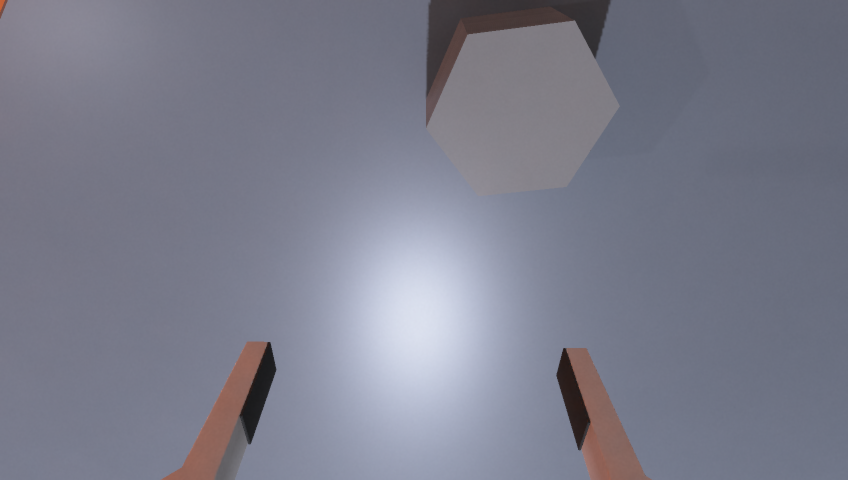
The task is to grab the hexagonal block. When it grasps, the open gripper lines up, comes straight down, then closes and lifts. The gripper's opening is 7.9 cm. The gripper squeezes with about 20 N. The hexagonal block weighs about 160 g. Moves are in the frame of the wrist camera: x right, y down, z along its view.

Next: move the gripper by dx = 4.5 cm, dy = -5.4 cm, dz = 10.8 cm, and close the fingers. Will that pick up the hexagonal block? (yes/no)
no

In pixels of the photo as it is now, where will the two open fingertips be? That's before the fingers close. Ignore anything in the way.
(430, 196) and (585, 199)

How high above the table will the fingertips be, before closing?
2.3 cm

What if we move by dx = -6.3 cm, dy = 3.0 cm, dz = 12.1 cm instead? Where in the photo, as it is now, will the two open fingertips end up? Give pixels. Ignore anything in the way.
(228, 355) and (375, 358)

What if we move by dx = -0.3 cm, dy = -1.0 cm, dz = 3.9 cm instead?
(300, 302) and (519, 306)

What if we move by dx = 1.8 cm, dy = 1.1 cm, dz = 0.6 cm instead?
(341, 388) and (615, 393)

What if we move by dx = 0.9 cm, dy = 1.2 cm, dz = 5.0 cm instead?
(339, 354) and (545, 358)

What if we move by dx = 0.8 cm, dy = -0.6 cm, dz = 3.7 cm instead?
(330, 313) and (552, 317)

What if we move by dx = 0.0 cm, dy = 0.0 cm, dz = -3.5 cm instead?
(218, 399) and (609, 406)

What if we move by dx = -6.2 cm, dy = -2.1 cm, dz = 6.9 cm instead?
(180, 265) and (367, 269)
